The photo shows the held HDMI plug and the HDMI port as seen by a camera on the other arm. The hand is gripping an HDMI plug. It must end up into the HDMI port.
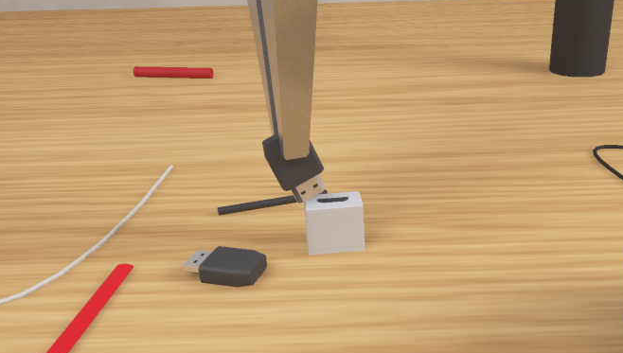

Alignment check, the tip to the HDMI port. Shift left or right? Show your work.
Tip at (312, 195), HDMI port at (332, 200)
Gap along the axis ≈ 2.8 mm
Pushed straight in, it lands at (312, 201)
Its miss has a component of 20.5 px left
Scale that way ≈ 2.24 px/mm
Offset = 20.5 / 2.24 = 9.2 mm
So: Right

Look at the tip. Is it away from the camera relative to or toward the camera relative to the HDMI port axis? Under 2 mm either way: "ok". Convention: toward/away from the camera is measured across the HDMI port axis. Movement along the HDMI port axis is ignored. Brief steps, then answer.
Tip at (312, 195), HDMI port at (332, 200)
Gap along the axis ≈ 2.8 mm
Pushed straight in, it lands at (312, 201)
Its miss has a component of 0.2 px toward the camera
Scale that way ≈ 0.92 px/mm
Offset = 0.2 / 0.92 = 0.2 mm
So: ok

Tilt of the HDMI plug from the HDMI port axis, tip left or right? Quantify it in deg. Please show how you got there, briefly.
Tip at (312, 195)
10 mm back along its center line: (302, 177)
If it were straight, that would be at (310, 174)
The difference has a component of 8.5 px left
At about 2.29 px/mm, that's 8.5 / 2.29 = 3.7 mm
Its rear end leans asin(3.7 / 10) = 22° that way, so its tip points right
So: Right, 22 degrees

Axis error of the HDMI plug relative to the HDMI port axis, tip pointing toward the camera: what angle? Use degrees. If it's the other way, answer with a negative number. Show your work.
Tip at (312, 195)
10 mm back along its center line: (302, 177)
If it were straight, that would be at (310, 174)
The difference has a component of 0.2 px toward the camera
At about 0.85 px/mm, that's 0.2 / 0.85 = 0.2 mm
Its rear end leans asin(0.2 / 10) = 1° that way, so its tip points away from the camera
So: -1

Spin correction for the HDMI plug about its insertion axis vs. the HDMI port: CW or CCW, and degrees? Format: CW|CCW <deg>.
CW 13

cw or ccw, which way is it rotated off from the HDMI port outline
ccw

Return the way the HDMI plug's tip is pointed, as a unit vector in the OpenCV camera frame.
[0.39, 0.81, 0.45]

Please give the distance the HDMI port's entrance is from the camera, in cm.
28.9 cm

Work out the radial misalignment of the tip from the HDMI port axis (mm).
9.1 mm
